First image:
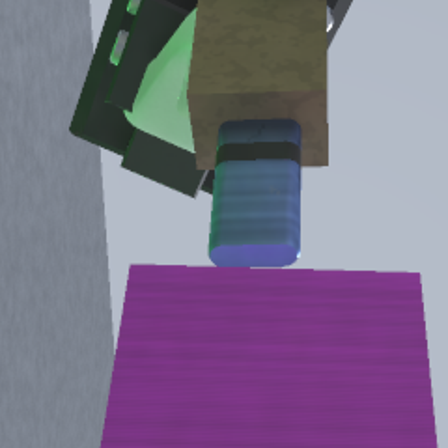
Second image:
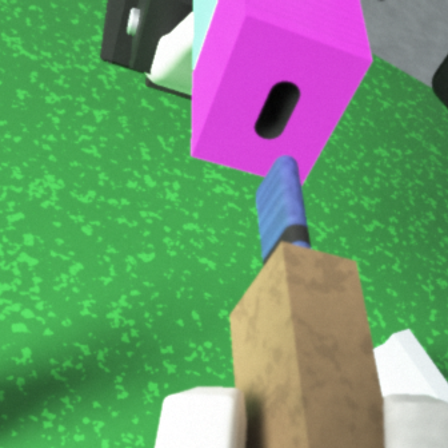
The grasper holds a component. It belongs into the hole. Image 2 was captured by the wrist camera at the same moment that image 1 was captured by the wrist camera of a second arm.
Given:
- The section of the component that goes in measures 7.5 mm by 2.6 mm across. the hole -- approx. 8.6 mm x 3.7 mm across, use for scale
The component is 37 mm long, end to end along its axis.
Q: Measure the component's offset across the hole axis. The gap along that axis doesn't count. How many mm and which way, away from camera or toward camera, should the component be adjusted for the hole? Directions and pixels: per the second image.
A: 1.6 mm toward the camera.

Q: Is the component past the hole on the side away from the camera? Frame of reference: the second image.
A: Yes

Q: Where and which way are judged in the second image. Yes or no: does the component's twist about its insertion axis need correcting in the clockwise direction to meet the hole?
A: No

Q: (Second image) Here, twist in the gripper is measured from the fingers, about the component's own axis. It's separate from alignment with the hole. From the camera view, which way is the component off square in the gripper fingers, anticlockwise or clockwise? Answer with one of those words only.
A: clockwise

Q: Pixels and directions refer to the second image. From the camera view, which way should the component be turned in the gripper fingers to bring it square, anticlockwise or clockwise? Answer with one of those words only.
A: anticlockwise

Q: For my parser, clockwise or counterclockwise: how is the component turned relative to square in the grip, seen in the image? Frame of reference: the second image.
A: clockwise

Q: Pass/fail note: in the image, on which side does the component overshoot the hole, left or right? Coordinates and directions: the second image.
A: Left

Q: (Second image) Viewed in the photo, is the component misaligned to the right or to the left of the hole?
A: Left

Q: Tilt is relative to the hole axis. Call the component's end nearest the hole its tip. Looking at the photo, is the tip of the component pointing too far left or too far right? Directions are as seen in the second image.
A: It's pointing too far left.

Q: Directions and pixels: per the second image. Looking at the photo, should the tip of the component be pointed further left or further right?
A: It should be pointed further right.

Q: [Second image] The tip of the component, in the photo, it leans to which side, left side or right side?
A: left
